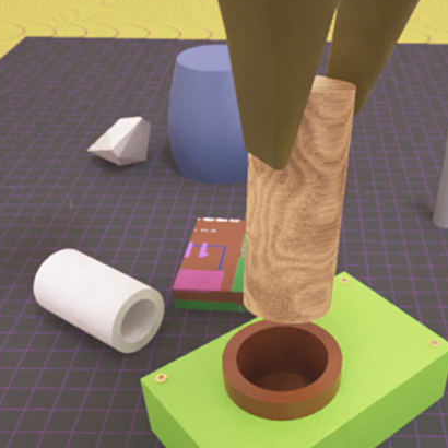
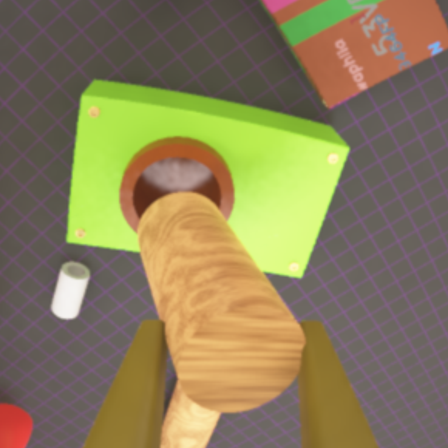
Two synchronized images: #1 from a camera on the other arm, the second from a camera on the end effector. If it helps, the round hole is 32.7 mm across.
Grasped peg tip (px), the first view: (287, 301)
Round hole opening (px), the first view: (282, 356)
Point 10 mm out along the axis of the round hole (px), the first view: (282, 336)
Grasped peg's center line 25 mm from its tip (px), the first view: (292, 230)
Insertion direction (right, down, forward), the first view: [-0.02, 0.77, 0.63]
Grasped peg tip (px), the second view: (181, 233)
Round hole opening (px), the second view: (176, 198)
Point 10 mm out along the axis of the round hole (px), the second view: (176, 210)
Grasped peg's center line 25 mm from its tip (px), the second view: (198, 268)
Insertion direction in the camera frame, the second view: [-0.08, -0.67, 0.74]
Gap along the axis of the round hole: 2.53 cm
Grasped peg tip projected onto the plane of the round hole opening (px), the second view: (181, 201)
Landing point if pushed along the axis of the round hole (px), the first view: (287, 355)
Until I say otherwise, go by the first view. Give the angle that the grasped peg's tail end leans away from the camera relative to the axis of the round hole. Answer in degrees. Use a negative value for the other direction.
11
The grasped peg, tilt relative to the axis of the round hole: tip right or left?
Left
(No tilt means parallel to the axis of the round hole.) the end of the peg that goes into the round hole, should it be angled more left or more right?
right
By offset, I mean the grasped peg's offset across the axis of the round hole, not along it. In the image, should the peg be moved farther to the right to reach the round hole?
No
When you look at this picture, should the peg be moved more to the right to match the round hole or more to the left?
left
